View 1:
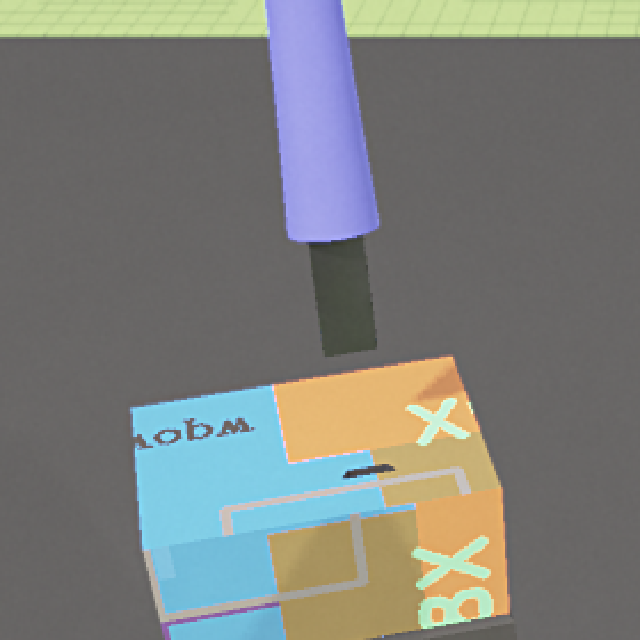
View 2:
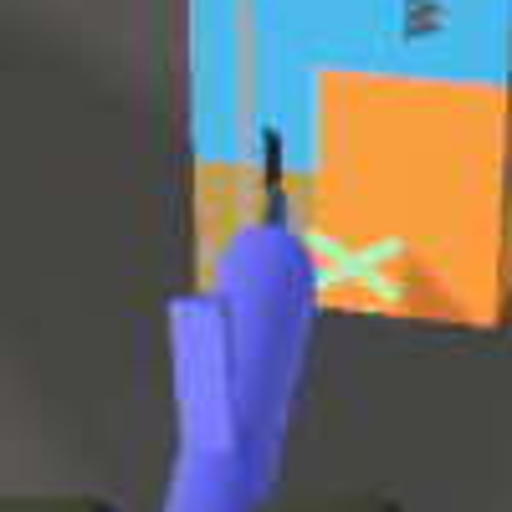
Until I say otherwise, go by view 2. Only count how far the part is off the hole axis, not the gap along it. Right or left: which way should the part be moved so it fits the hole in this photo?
left
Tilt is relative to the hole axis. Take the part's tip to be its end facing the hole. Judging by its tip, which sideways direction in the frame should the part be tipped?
Right
